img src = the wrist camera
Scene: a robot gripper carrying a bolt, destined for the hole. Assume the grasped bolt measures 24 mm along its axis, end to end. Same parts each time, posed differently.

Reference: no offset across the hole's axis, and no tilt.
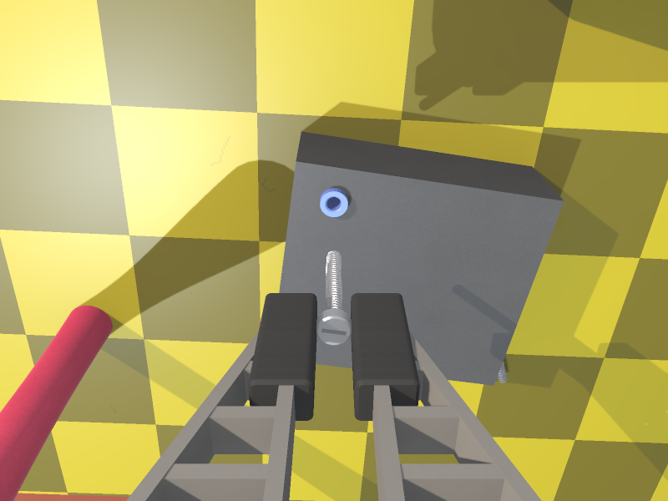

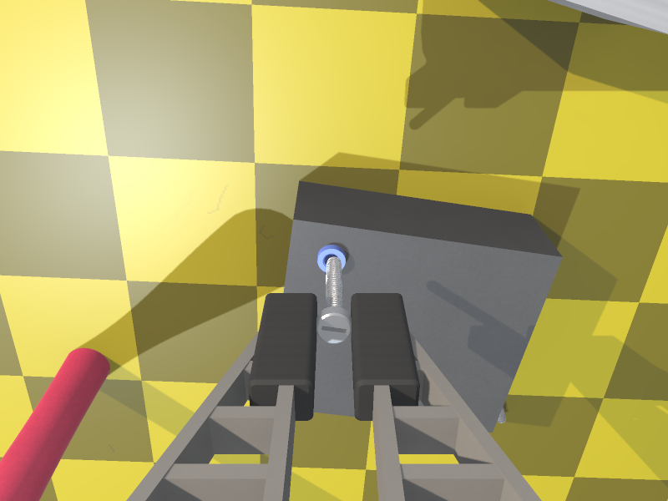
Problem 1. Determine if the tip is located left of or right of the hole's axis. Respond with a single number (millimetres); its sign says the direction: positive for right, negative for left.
+0.6

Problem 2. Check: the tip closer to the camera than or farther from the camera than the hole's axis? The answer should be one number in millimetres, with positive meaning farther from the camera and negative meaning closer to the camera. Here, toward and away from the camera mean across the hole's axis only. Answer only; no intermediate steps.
-10.2

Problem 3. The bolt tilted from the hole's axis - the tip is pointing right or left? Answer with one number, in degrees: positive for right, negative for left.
+0.1
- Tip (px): (334, 263)
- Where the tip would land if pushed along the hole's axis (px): (334, 222)
